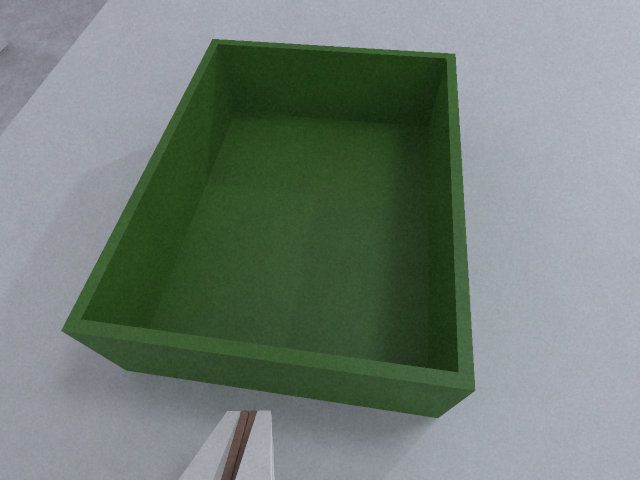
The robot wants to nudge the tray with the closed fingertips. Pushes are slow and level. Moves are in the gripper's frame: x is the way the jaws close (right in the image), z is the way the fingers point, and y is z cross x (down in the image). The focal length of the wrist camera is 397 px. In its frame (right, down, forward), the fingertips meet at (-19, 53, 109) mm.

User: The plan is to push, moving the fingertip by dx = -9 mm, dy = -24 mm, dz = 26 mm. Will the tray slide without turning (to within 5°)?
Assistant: No.
